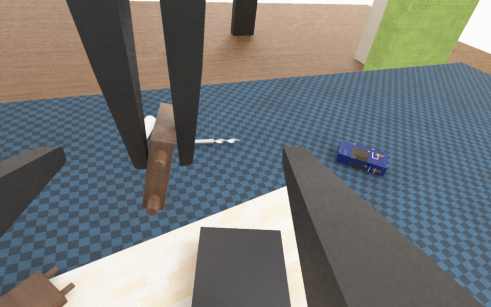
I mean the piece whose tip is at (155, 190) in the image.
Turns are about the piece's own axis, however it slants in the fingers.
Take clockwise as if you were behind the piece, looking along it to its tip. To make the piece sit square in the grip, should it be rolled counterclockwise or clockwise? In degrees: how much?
clockwise, 14 degrees
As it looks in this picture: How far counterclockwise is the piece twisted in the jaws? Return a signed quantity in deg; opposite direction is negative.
-14
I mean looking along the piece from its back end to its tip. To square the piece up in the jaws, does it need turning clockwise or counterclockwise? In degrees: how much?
clockwise, 14 degrees
